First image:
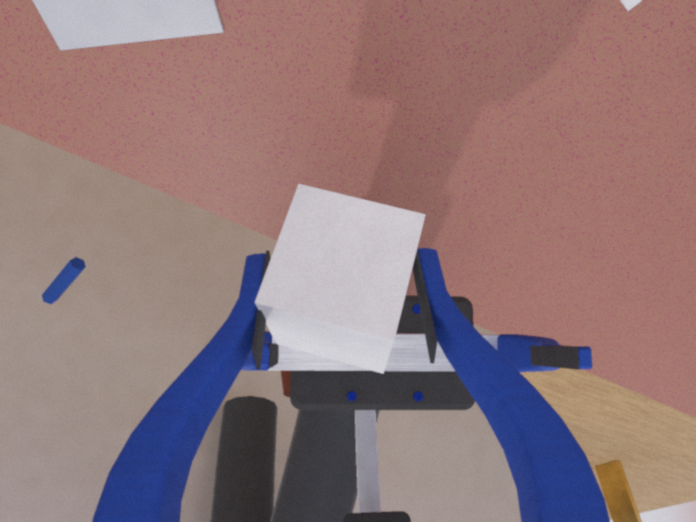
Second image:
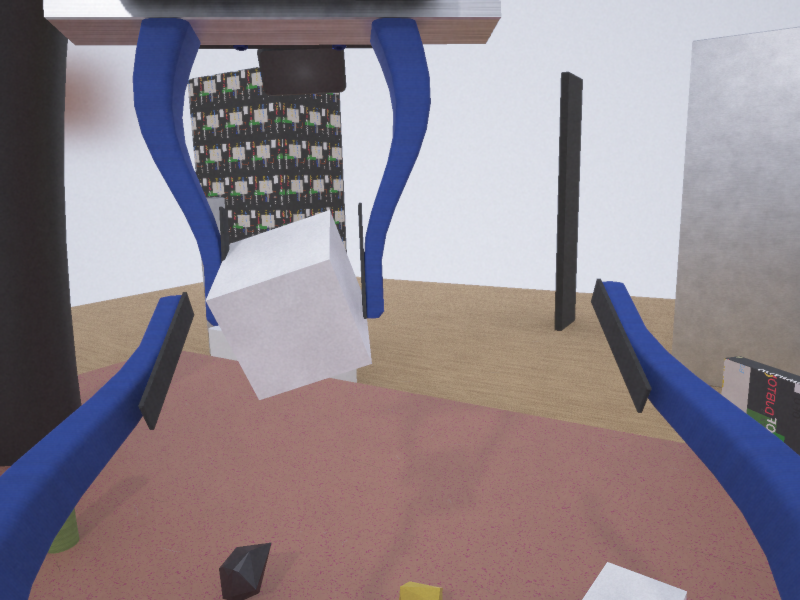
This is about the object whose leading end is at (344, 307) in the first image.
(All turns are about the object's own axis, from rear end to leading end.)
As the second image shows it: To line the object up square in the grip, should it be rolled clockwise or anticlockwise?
clockwise
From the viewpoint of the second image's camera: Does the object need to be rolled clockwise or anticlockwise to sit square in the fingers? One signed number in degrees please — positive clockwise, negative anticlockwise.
+18
